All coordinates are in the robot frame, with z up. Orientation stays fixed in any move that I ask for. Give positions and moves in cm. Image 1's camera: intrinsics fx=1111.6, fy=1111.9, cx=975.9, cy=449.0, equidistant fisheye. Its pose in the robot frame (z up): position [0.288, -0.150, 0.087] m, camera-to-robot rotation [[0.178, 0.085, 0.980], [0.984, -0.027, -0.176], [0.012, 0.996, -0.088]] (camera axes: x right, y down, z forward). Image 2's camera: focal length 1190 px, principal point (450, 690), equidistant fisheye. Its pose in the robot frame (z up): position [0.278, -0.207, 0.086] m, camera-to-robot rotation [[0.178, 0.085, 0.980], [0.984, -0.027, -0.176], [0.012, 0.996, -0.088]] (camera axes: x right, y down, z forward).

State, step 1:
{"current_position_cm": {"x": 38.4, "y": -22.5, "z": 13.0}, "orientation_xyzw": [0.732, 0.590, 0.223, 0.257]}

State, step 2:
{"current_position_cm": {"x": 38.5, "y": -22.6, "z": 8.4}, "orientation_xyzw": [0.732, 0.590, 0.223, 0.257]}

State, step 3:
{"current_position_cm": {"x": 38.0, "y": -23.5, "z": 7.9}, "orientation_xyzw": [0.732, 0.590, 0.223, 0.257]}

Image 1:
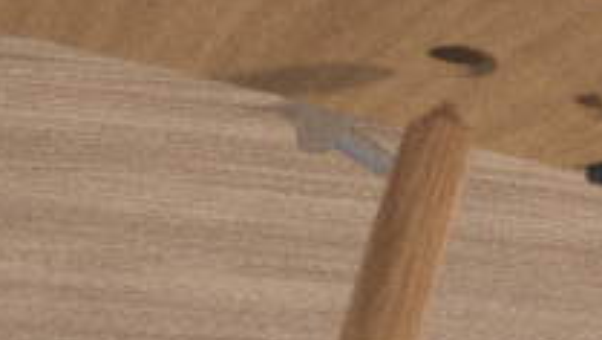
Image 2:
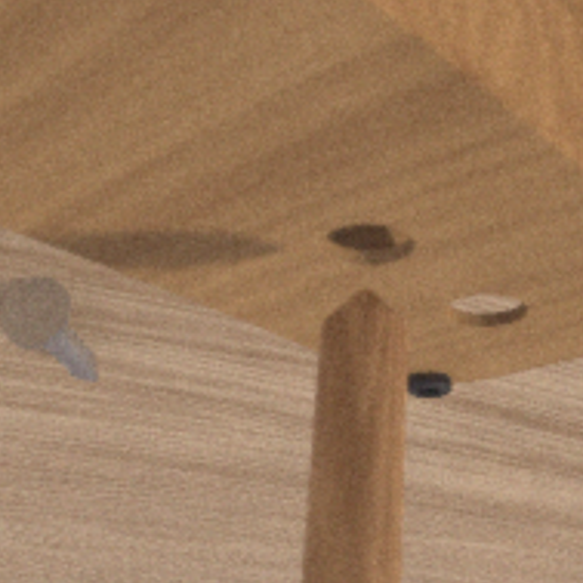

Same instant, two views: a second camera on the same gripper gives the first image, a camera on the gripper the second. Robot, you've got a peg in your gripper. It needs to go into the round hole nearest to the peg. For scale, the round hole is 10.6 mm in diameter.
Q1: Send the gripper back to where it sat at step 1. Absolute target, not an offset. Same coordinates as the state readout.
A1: {"x": 38.4, "y": -22.5, "z": 13.0}

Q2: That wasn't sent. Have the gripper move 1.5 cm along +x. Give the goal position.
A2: {"x": 39.5, "y": -23.5, "z": 7.9}

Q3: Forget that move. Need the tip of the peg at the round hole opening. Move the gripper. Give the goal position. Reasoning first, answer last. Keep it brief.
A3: Now at {"x": 38.0, "y": -23.5, "z": 7.9}
Move by {"x": 0.1, "y": 0.0, "z": -0.7}
x: 38.0 + 0.1 = 38.1
y: -23.5 + 0.0 = -23.5
z: 7.9 - 0.7 = 7.2
Answer: {"x": 38.1, "y": -23.5, "z": 7.2}
